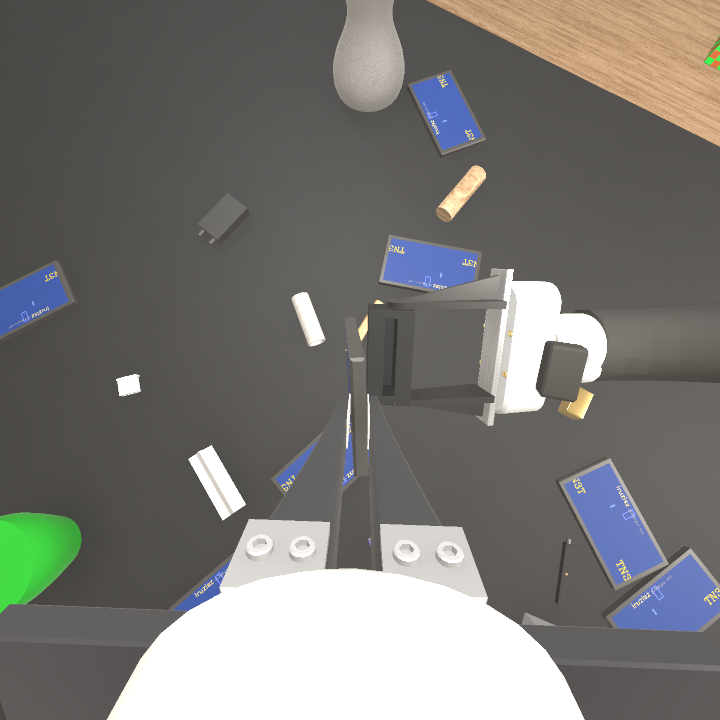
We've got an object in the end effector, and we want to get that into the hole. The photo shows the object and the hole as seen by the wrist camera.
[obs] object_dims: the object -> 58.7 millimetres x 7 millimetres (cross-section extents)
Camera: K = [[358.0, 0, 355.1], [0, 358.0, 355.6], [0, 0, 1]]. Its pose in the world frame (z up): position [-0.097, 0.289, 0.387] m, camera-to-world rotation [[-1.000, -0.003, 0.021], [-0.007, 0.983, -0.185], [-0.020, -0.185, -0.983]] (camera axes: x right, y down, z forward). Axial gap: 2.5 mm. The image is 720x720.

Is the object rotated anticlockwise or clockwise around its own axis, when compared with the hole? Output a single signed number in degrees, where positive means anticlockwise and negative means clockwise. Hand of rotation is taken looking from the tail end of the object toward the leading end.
+3

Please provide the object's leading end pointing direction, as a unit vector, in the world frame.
[0.07, -0.44, -0.90]

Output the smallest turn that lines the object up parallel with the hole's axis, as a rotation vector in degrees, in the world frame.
[0, 3, -2]

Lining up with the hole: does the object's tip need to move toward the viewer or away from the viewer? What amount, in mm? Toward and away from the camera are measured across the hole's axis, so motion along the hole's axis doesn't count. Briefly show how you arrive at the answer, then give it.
Leading end at [351, 356], hole at [389, 359]
Gap along the axis ≈ 2.5 mm
Pushed straight in, it lands at [351, 355]
Its miss has a component of 6.7 px toward the viewer
Scale that way ≈ 1.28 px/mm
Offset = 6.7 / 1.28 = 5.2 mm
So: away, 5.2 mm

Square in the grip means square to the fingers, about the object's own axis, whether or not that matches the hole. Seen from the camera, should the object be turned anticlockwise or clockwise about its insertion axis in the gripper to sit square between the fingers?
Clockwise

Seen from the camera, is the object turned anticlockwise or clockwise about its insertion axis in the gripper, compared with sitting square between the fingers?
Anticlockwise

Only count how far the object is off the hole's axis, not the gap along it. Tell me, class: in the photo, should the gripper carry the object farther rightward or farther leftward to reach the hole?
It should carry it farther rightward.

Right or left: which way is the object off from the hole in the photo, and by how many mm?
Left, 28.4 mm

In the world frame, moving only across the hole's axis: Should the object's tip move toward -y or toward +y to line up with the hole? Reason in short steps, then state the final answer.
Move to the right ≈ 28.4 mm, along [-1.00, -0.07, 0.03]
Move away from the viewer ≈ 5.2 mm, along [-0.08, 0.89, -0.44]
y: 28.4 × -0.07 + 5.2 × 0.89 = 2.6 mm
So: +y

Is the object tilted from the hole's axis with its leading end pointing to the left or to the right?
left

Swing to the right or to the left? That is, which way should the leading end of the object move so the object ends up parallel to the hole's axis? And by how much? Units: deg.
right, 4°

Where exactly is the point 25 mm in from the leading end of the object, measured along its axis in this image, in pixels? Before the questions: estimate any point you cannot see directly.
[352, 365]

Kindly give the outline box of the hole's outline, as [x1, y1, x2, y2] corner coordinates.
[382, 319, 397, 396]

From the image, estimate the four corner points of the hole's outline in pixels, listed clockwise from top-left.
[385, 319], [397, 319], [393, 396], [382, 396]

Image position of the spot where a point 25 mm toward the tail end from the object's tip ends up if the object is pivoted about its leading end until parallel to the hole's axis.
[350, 365]

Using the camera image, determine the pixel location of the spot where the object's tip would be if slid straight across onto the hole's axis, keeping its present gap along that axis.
[390, 360]
